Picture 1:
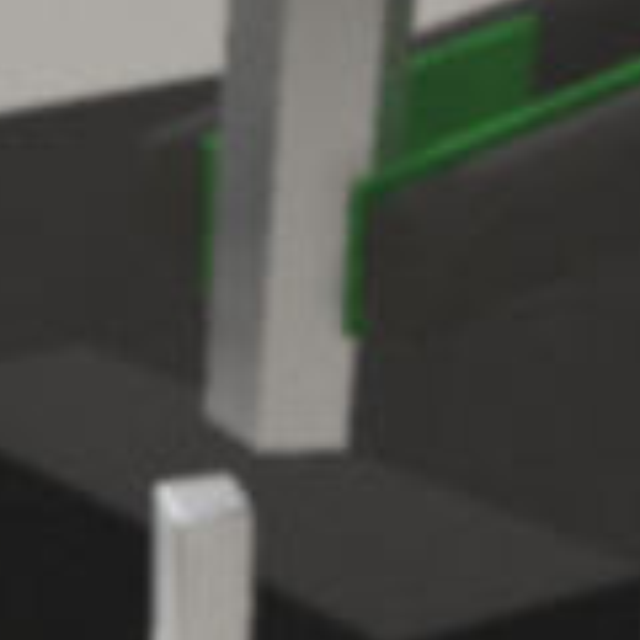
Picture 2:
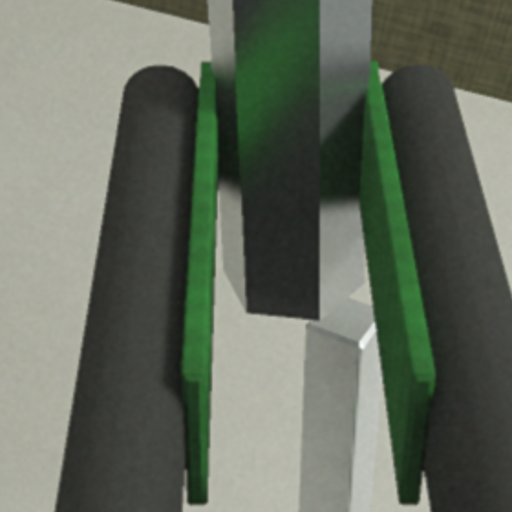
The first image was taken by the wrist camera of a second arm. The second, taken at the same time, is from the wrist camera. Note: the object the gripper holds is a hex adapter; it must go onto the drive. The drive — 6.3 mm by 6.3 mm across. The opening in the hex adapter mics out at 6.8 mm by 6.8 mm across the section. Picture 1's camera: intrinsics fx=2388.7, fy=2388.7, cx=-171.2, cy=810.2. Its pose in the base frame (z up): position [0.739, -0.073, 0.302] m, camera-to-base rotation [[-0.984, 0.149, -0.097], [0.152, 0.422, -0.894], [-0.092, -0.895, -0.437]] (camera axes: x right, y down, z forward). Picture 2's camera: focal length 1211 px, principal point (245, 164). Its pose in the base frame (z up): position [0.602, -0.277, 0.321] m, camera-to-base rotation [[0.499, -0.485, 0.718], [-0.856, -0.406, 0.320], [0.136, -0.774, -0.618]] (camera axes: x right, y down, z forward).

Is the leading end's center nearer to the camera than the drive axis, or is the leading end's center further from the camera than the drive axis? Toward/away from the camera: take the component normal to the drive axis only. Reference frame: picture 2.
nearer
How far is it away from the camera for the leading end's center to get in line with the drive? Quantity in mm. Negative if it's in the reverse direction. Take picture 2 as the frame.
4
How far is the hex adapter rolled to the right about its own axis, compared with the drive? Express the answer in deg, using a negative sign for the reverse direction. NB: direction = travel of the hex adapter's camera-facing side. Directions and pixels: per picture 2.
19
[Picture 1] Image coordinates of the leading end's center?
(290, 416)
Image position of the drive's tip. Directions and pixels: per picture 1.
(205, 495)
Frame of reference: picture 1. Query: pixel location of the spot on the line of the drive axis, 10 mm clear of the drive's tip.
(208, 381)
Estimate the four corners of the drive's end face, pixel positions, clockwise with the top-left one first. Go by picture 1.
(163, 484), (227, 475), (248, 505), (182, 515)
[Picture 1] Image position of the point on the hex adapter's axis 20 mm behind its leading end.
(308, 171)
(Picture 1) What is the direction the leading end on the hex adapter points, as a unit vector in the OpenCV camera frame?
[0.05, 0.80, 0.60]
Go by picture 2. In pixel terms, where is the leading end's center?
(293, 279)
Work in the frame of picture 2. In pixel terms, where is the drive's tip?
(346, 316)
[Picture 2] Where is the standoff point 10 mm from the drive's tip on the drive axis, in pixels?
(351, 236)
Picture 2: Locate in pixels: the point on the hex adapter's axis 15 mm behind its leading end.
(290, 144)
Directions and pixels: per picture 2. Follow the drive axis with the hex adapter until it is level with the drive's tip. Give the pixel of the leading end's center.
(291, 340)
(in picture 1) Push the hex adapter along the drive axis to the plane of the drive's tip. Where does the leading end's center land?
(286, 502)
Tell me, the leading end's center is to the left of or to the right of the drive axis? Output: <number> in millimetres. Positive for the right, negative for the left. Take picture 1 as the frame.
7
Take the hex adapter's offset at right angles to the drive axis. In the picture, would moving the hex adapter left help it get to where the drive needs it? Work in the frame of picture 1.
Yes
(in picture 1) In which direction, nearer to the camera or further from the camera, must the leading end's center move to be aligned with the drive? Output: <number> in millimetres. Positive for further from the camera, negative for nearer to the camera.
1
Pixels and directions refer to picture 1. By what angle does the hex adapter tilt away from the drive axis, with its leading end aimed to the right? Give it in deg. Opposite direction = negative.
-1
